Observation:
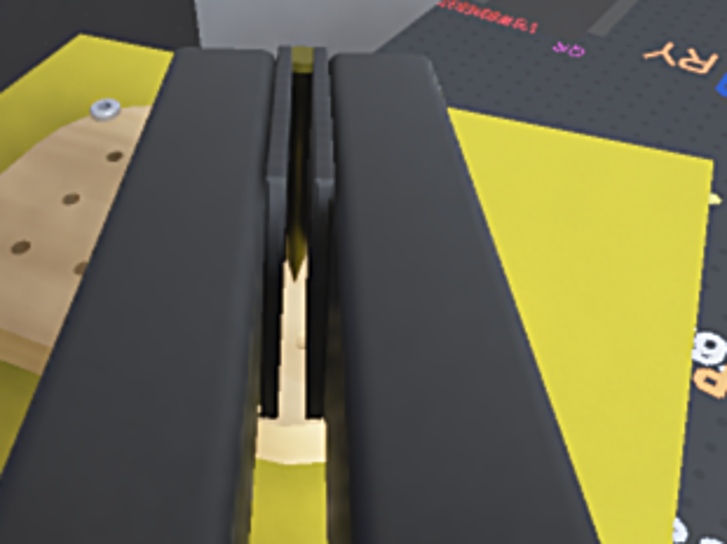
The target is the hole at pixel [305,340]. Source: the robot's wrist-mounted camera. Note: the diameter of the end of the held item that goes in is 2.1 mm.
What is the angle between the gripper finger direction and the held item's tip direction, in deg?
90°

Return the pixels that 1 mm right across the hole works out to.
8.4

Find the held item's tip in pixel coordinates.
(294, 281)

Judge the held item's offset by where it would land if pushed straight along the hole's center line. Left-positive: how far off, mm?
1 mm

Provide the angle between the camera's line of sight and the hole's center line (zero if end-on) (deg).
42°

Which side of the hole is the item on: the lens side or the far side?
the lens side

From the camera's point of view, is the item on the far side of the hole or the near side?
The near side

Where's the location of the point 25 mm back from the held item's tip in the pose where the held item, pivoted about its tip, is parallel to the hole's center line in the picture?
(276, 86)

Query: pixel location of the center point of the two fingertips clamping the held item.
(299, 140)

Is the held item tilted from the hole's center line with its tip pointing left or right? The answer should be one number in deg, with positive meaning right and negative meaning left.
-6

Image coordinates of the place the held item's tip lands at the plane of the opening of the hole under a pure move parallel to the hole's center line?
(302, 368)

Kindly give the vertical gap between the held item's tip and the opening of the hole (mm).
13 mm

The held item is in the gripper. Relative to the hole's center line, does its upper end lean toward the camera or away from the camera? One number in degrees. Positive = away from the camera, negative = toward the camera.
10

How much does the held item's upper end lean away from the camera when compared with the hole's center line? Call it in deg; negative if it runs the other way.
10
